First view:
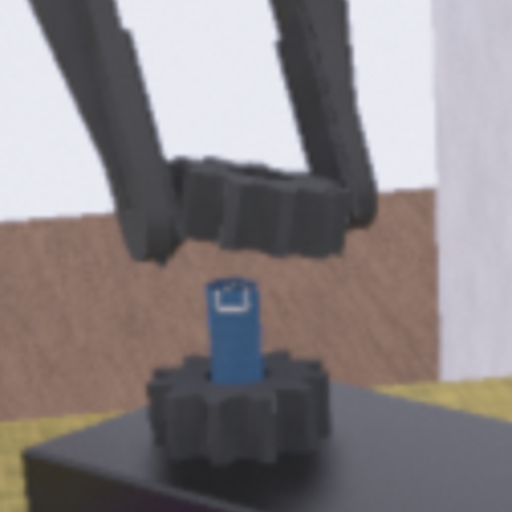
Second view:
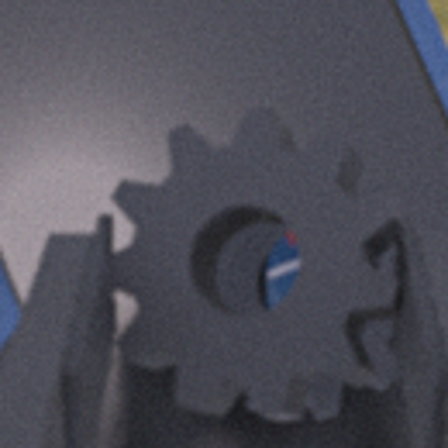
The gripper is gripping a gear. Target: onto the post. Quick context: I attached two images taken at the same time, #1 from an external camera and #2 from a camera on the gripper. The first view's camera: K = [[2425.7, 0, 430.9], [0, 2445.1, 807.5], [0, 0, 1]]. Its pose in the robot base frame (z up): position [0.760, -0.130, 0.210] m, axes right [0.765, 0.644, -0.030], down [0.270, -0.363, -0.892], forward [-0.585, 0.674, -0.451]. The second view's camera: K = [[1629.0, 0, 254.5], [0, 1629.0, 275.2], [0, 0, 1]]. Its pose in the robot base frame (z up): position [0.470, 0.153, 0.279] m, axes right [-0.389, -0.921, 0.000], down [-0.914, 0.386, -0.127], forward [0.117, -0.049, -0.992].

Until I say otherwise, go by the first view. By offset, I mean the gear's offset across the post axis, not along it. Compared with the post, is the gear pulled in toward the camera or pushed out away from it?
Pushed out

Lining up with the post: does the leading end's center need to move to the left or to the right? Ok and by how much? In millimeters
left, 3.5 mm

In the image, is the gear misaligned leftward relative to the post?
No

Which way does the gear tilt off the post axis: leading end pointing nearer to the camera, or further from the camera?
nearer

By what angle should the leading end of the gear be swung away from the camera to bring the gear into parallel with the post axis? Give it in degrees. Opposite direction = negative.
+5

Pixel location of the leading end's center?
(251, 239)

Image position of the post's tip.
(231, 284)

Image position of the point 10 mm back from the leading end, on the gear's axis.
(260, 175)

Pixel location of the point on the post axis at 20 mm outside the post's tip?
(223, 155)

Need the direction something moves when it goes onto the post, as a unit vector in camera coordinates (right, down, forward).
[0.03, 0.89, 0.45]

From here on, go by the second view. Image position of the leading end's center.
(267, 274)

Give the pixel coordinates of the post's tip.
(308, 268)

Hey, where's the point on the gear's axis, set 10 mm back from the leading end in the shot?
(244, 261)

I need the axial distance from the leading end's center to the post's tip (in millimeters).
6.2 mm

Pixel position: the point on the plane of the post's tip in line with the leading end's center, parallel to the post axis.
(266, 282)

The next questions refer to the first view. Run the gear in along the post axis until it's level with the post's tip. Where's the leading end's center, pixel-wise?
(253, 278)

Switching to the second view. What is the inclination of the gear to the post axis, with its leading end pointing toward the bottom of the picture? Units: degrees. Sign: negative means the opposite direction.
0
